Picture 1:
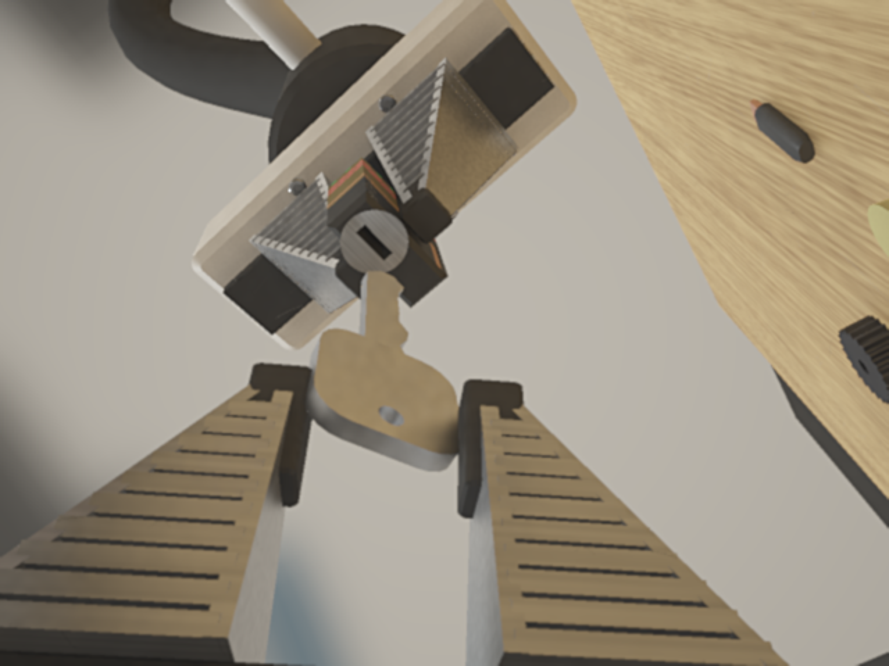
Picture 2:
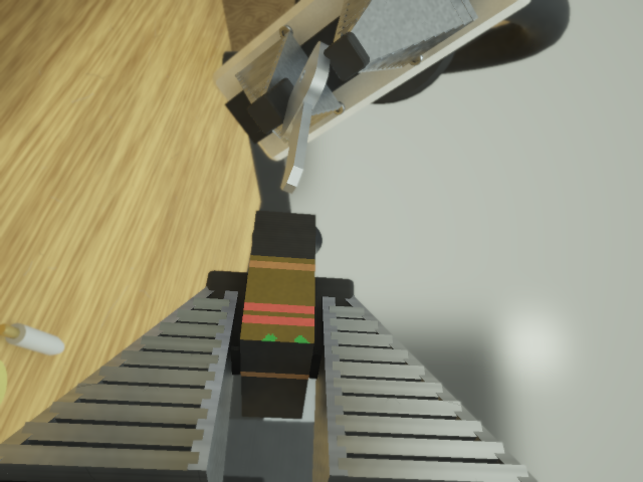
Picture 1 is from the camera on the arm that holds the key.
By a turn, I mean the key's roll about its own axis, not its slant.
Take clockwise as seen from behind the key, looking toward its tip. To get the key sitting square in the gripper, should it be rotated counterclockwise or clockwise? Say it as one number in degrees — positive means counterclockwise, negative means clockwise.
23
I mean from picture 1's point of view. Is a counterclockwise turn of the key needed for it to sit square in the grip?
Yes
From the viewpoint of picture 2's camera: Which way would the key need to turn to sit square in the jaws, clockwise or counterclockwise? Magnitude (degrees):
Clockwise, 23°
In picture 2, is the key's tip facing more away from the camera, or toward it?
Toward
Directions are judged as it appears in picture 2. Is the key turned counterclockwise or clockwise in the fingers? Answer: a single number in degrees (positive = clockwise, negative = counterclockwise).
-23
